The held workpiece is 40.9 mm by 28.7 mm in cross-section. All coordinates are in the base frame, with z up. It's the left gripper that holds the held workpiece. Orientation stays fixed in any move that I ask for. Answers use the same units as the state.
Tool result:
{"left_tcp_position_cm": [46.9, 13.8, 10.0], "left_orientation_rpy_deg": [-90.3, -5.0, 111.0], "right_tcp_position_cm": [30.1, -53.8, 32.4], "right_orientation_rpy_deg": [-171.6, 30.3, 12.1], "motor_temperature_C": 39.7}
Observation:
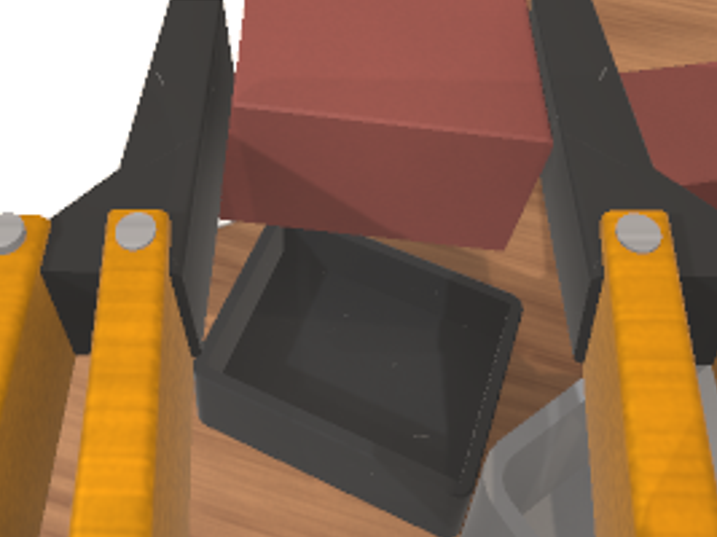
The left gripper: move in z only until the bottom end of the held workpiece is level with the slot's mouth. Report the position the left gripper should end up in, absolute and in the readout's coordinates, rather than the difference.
[46.9, 13.8, 5.8]
